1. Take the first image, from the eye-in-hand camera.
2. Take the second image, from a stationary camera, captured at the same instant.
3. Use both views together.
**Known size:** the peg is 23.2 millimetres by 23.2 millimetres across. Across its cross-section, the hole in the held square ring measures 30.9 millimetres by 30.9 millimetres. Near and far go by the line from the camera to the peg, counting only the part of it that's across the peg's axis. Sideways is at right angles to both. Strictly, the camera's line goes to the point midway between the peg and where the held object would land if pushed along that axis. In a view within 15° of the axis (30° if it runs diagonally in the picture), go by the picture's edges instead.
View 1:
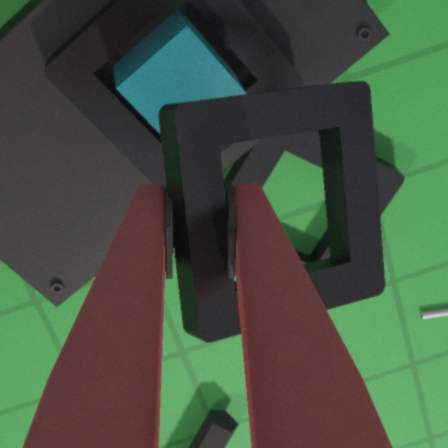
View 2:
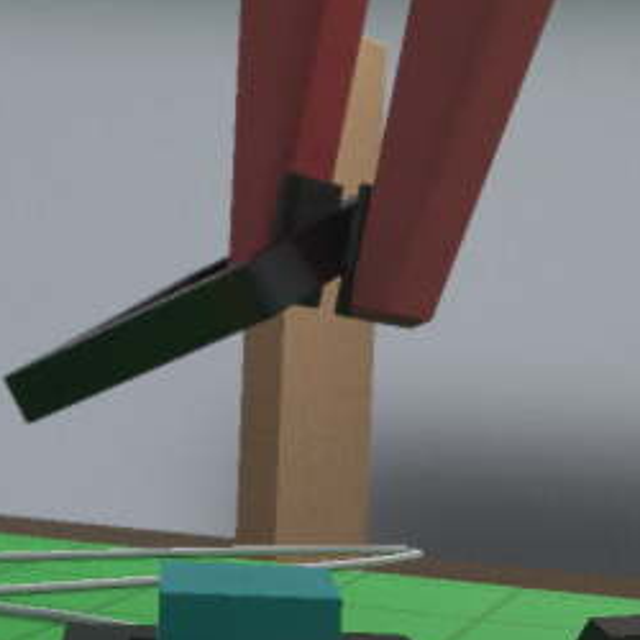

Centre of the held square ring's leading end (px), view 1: [269, 204]
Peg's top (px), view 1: [182, 90]
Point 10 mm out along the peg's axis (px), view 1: [186, 103]
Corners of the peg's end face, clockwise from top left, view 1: [116, 88], [187, 25], [246, 93], [177, 151]
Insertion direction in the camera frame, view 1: [-0.12, -0.44, 0.89]
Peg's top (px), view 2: [247, 579]
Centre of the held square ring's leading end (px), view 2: [239, 315]
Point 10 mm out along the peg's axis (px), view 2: [250, 504]
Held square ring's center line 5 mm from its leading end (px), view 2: [223, 284]
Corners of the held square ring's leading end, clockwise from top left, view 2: [20, 428], [212, 314], [455, 205], [274, 317]
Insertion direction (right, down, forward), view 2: [-0.04, 1.00, 0.05]
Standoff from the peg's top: 34 mm
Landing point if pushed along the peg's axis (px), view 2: [230, 551]
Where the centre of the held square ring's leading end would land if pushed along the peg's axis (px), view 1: [241, 147]
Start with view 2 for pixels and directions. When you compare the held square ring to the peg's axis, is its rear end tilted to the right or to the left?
Left
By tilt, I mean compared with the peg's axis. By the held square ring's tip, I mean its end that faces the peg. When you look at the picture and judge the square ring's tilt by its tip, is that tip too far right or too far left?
The tip is too far right.
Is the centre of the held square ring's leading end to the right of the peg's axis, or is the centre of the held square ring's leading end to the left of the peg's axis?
Left
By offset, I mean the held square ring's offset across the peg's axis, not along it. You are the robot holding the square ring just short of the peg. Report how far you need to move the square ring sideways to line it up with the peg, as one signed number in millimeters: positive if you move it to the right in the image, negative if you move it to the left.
+2 mm
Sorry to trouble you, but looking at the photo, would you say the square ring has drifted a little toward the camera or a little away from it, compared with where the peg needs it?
away
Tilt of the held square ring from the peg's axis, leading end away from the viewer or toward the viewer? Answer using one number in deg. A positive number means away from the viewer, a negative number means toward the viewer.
1.8
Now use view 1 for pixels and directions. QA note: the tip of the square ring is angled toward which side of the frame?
Left
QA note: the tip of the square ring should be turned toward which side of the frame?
Right
